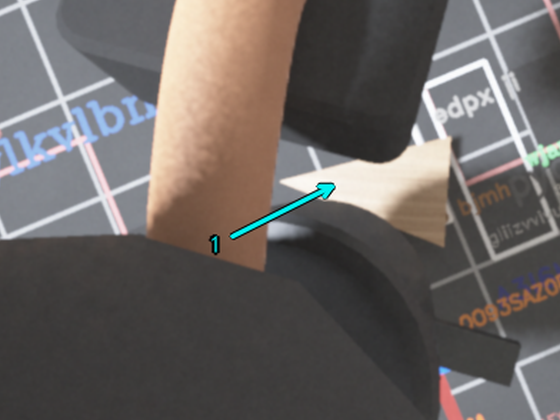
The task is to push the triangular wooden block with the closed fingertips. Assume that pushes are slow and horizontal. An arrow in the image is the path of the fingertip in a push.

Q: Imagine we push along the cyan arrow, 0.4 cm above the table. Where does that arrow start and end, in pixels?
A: From (232, 236) to (332, 186)

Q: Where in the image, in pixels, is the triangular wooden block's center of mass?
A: (391, 187)

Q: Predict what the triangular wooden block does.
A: It slides, and turns clockwise by about 15° (seen from above).
